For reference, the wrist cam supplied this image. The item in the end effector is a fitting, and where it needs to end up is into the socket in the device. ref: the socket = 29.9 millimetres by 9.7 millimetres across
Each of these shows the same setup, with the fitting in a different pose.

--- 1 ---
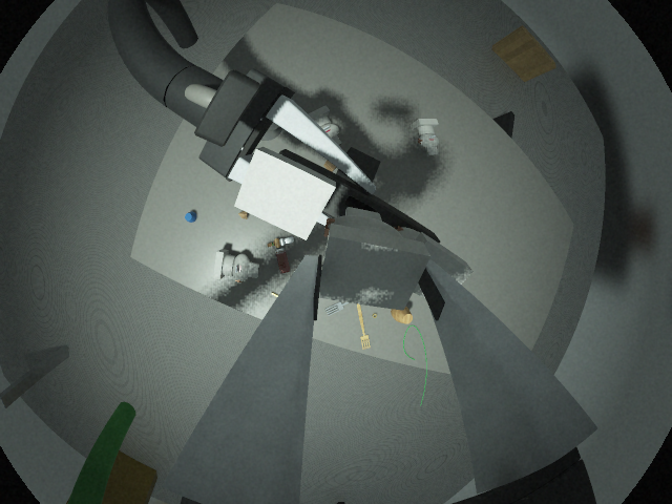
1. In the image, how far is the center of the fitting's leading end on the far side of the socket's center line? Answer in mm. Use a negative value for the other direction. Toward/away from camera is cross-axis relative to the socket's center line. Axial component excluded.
0.0

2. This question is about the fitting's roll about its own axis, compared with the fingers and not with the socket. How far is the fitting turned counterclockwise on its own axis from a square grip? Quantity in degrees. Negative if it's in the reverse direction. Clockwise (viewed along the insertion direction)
-8

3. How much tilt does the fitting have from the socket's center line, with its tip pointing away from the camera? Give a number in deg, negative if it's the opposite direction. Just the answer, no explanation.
-2

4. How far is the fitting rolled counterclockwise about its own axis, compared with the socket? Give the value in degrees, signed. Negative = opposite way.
18

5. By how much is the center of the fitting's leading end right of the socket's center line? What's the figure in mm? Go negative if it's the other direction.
0.0
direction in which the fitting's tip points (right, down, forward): [0.05, -0.57, 0.82]

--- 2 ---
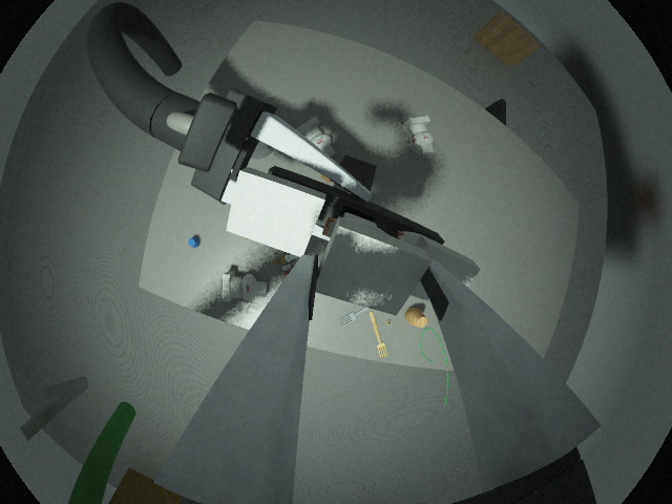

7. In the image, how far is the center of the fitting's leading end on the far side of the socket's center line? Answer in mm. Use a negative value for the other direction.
2.0

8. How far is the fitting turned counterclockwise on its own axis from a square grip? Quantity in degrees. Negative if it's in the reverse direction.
-19

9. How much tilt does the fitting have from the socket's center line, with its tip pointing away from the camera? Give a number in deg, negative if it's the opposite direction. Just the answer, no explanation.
0

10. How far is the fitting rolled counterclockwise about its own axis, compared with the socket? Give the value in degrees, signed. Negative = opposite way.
1
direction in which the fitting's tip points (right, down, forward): [0.02, -0.49, 0.87]
